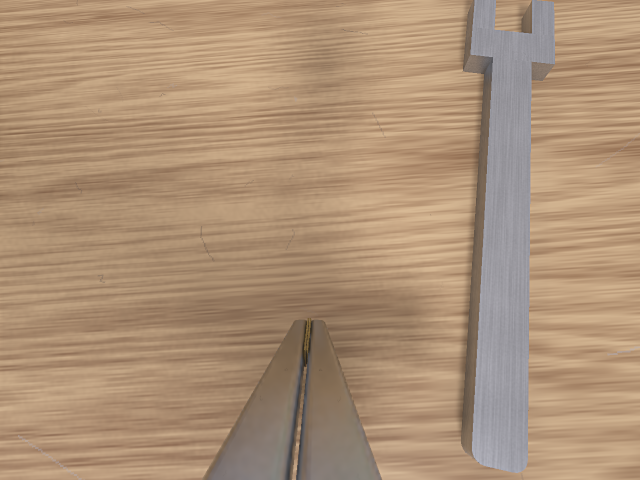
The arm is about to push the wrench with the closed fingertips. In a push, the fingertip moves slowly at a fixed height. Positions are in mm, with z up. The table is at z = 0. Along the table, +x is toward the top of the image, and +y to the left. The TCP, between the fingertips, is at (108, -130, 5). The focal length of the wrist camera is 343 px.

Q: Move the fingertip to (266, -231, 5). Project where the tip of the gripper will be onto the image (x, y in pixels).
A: (502, 19)

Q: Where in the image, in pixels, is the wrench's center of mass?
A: (503, 166)

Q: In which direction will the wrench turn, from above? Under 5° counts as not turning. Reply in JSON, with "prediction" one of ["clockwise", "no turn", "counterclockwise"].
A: {"prediction": "clockwise"}
